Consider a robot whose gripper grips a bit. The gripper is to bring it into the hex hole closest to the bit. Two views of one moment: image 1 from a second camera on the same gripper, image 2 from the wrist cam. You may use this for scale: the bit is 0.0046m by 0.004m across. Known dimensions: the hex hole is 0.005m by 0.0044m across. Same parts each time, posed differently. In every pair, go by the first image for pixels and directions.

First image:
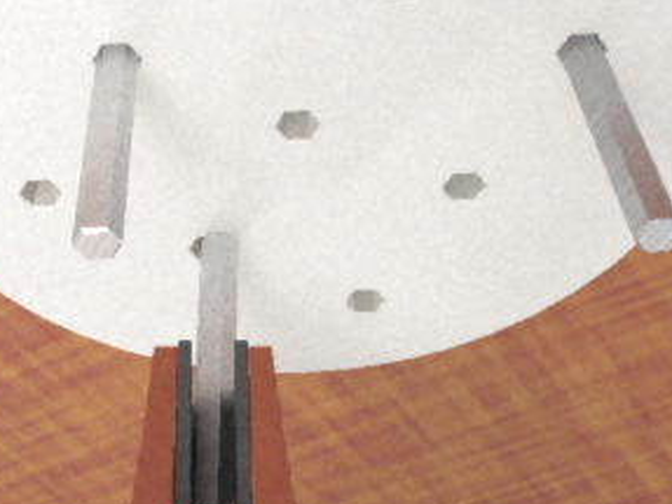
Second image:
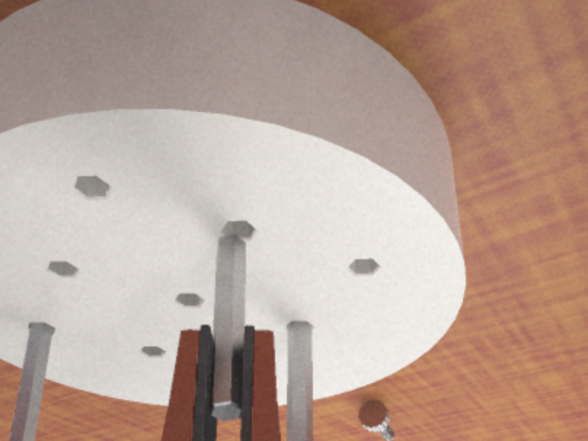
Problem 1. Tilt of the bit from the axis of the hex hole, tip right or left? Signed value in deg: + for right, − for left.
2

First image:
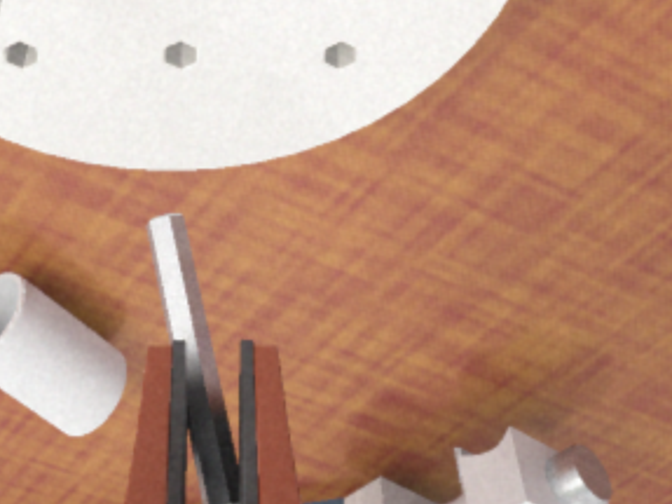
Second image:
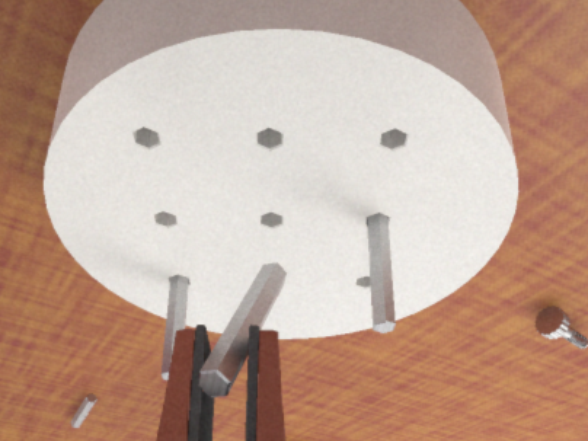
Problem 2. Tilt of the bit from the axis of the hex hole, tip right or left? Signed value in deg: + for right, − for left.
-14

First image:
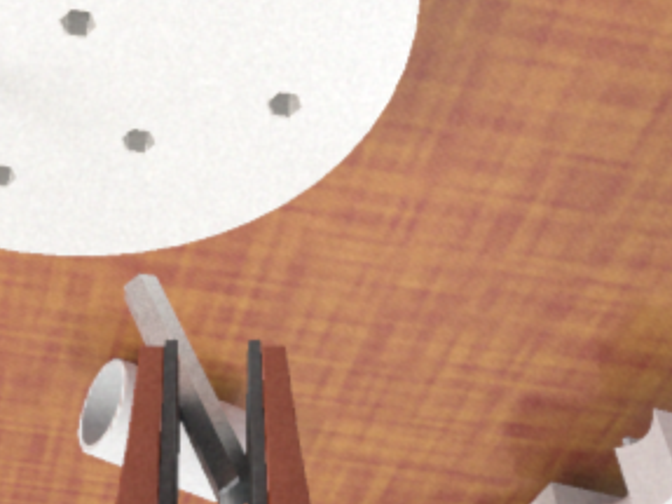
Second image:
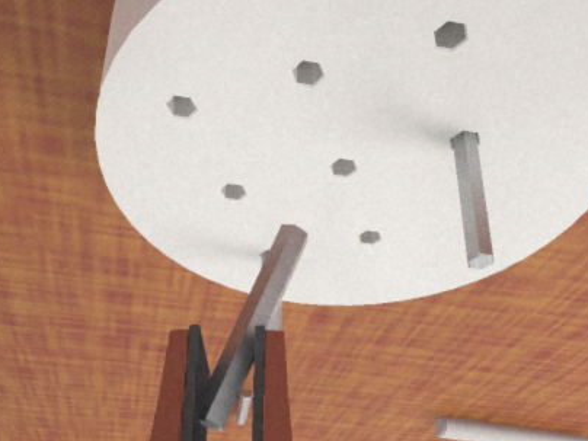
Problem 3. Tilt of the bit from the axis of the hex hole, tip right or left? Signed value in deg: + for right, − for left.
-21

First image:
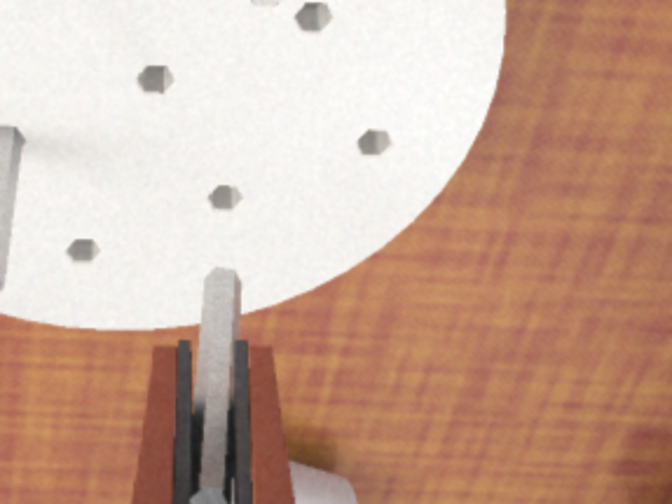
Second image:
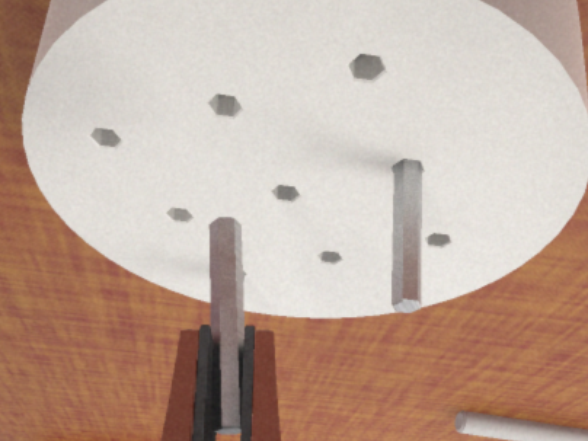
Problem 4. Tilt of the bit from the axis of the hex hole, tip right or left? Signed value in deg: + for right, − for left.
6
